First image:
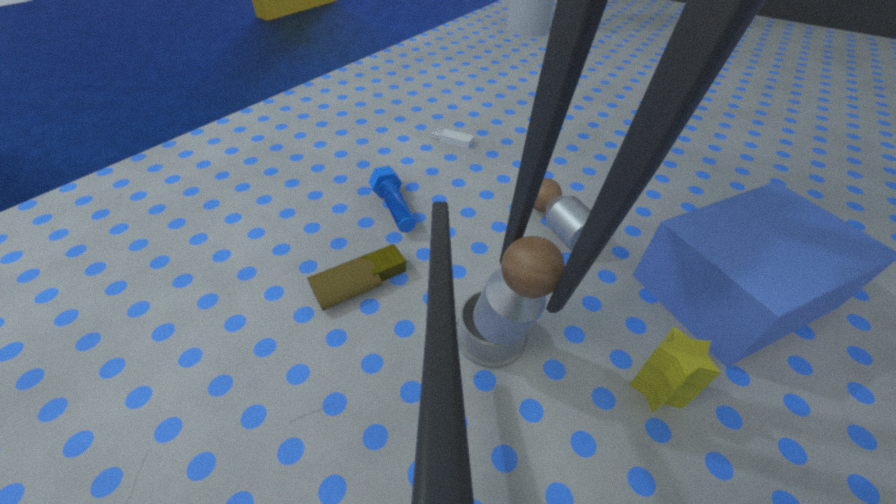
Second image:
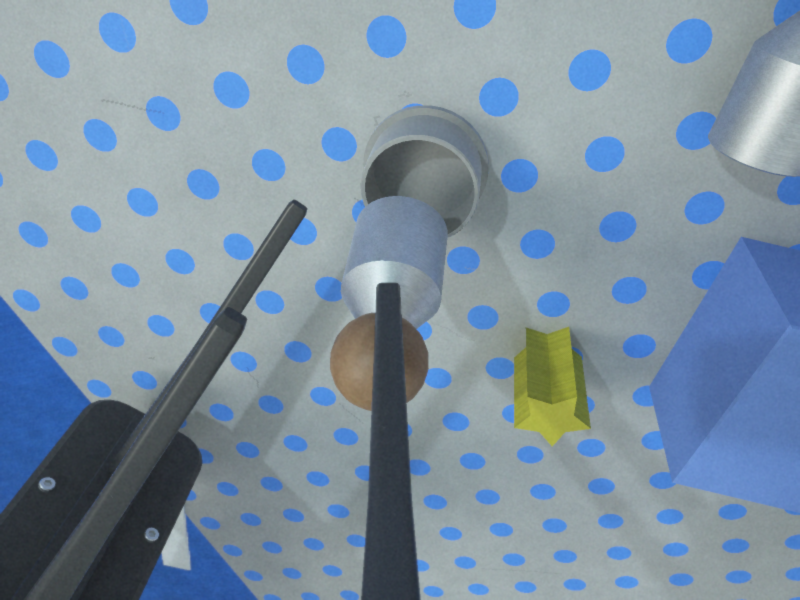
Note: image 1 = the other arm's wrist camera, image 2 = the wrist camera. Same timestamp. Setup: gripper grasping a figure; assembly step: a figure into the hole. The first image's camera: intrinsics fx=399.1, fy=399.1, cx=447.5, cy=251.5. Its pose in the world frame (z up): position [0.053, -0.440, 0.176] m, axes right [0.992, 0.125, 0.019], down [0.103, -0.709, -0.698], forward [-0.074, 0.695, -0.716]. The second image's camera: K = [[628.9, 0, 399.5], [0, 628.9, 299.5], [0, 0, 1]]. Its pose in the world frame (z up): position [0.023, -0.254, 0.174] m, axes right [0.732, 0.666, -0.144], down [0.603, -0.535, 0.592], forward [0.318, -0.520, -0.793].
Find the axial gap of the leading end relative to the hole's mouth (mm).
8.9
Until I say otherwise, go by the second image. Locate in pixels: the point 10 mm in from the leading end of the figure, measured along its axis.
(397, 256)
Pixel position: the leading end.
(401, 230)
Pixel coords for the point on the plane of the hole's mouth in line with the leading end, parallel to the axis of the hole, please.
(406, 215)
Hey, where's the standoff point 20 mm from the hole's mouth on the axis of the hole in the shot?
(409, 228)
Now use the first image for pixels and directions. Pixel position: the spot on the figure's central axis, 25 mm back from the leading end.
(516, 292)
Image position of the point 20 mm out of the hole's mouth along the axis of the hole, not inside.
(498, 289)
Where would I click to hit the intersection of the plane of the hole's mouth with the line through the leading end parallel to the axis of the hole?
(498, 329)
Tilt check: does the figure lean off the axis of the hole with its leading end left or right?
Left
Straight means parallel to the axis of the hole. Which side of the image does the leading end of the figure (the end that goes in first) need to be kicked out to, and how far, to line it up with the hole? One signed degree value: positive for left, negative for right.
-10°
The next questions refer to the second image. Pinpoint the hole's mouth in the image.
(419, 192)
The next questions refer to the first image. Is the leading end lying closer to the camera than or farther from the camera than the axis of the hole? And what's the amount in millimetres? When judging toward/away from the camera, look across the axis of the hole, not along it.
7.6 mm closer
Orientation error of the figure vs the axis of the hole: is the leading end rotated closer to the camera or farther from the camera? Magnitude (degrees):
7° farther
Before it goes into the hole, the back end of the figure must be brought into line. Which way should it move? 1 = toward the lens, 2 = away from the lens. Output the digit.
2
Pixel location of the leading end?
(500, 318)
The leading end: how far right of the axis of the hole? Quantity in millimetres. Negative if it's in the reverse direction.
3.1
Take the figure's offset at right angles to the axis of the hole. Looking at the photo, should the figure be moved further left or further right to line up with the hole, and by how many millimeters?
Further left, 3.1 mm
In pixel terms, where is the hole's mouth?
(494, 315)
